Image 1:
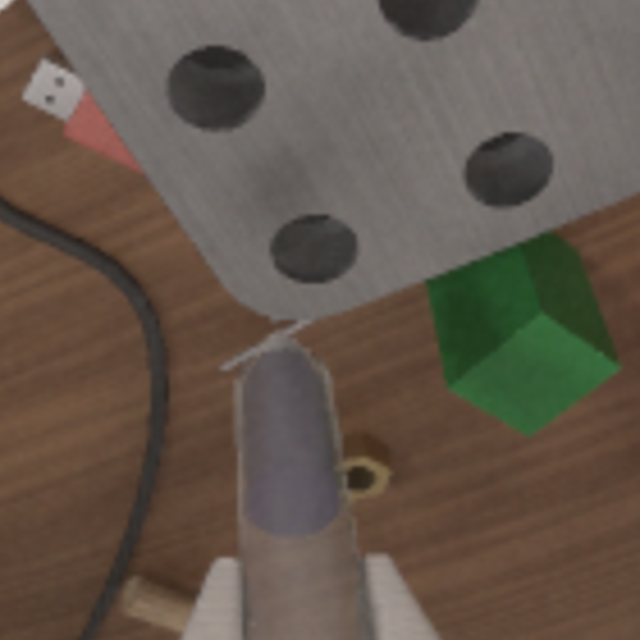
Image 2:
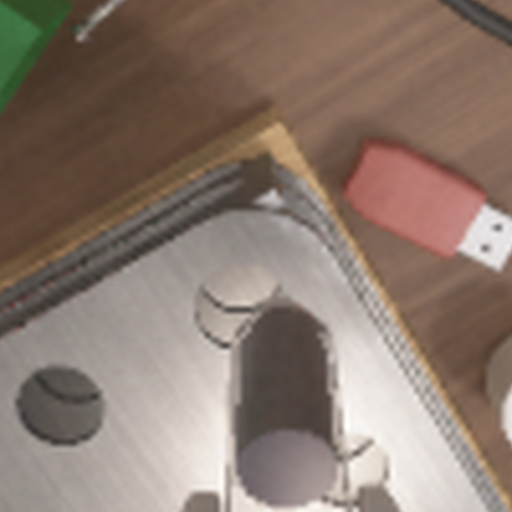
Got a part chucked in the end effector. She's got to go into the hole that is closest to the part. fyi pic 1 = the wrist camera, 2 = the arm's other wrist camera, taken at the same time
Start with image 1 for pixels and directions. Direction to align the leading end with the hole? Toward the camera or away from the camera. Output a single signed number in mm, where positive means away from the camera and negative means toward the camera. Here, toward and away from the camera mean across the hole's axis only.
-6.4

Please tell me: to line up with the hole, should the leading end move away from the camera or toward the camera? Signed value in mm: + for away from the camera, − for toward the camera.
-6.4

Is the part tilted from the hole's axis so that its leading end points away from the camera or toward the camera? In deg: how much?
Away, 10°

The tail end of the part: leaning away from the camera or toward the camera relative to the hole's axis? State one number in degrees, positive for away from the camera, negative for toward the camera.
-10

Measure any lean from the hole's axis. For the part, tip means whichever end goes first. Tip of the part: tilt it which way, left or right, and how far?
2° to the right

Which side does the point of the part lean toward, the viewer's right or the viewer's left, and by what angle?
The viewer's left, 2°
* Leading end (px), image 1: [278, 340]
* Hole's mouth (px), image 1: [314, 250]
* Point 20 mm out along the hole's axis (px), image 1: [320, 322]
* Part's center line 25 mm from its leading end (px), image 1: [286, 426]
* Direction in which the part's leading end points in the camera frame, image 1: [-0.04, -0.39, 0.92]
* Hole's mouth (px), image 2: [240, 308]
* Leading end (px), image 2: [280, 303]
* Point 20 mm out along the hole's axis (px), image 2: [240, 351]
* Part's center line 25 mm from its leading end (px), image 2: [284, 391]
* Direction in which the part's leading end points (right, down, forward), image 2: [0.01, -0.37, 0.93]
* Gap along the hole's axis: 17.2 mm
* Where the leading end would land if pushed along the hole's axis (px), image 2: [277, 269]
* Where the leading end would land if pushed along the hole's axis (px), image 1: [276, 278]
